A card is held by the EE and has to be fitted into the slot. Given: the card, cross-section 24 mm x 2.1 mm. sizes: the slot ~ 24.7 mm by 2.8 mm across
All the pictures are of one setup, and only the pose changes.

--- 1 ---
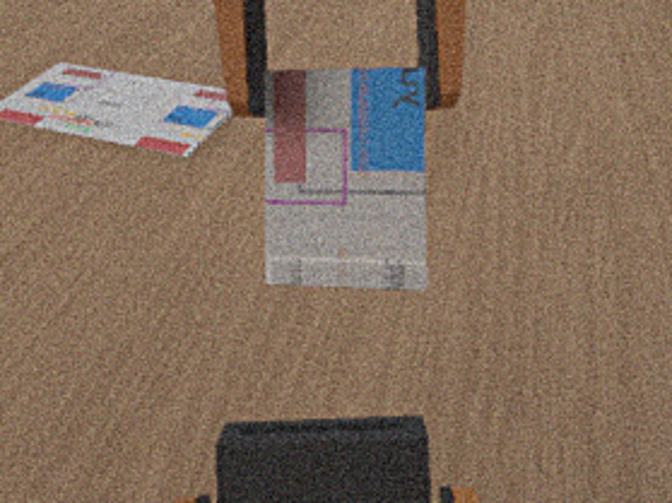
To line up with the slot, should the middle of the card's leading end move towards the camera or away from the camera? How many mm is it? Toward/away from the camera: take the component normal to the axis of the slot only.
Away, 2 mm
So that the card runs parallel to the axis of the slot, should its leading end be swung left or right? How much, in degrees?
Right, 2°
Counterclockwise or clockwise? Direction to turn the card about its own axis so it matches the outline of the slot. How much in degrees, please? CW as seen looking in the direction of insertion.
Counterclockwise, 13°
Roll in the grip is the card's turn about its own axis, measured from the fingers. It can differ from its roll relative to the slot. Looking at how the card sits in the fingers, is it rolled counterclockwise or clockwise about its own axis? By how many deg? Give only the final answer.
Clockwise, 13°

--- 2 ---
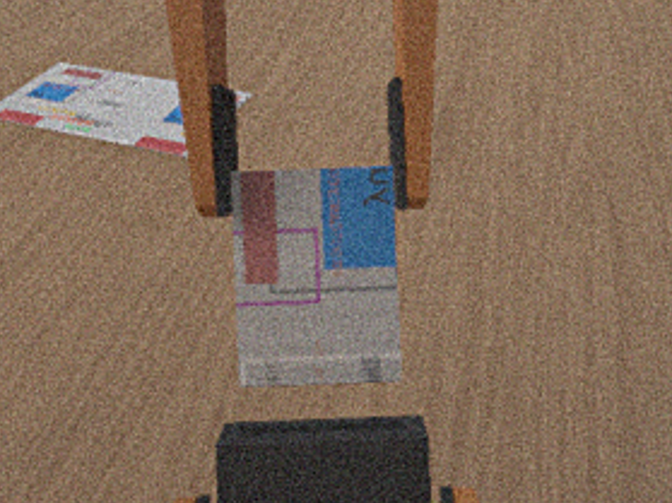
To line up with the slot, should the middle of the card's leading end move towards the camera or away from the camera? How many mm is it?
0 mm
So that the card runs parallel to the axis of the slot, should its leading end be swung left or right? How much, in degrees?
0°
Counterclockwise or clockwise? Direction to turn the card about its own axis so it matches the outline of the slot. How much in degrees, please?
0°
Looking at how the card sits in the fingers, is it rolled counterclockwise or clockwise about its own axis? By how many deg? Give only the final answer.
0°
